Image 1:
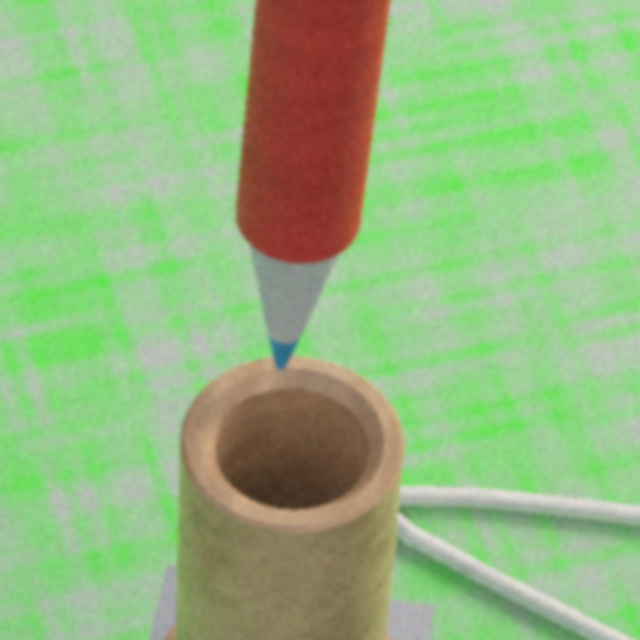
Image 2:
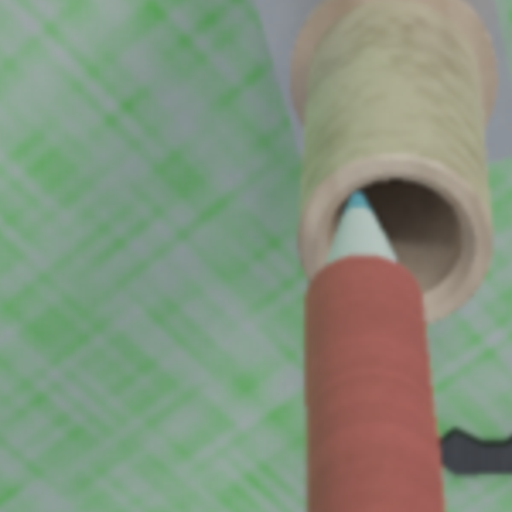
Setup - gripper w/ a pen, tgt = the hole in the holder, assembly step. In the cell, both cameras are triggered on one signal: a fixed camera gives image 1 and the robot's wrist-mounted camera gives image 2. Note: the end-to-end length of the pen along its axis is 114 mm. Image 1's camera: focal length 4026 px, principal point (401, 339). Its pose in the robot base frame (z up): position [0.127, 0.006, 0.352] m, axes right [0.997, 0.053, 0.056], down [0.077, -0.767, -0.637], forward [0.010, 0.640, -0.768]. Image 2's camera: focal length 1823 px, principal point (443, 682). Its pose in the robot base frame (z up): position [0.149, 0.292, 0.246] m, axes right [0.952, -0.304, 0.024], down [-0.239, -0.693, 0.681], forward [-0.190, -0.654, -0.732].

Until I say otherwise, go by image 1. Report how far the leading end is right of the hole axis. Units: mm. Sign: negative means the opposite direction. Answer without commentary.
-1
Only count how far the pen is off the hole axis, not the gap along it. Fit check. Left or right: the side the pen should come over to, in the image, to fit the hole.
Right
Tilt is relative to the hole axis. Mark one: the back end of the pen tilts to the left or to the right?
right
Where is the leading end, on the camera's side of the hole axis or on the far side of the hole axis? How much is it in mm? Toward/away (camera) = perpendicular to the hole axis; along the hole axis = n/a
Far side, 7 mm
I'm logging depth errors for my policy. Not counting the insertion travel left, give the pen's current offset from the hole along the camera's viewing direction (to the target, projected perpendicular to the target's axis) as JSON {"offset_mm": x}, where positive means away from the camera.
{"offset_mm": 7}
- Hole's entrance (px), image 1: (292, 439)
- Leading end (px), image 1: (280, 365)
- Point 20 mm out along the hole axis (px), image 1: (301, 281)
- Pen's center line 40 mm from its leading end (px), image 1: (319, 33)
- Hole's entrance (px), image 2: (395, 246)
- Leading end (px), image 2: (356, 197)
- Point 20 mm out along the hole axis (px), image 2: (396, 364)
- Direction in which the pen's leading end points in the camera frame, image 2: [-0.06, -0.68, 0.73]
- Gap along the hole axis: 1 mm
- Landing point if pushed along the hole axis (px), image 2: (356, 190)
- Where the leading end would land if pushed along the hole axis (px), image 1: (280, 375)
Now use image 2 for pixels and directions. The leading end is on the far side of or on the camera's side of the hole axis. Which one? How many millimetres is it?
Camera's side, 6 mm
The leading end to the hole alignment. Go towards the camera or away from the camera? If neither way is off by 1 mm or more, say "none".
Away
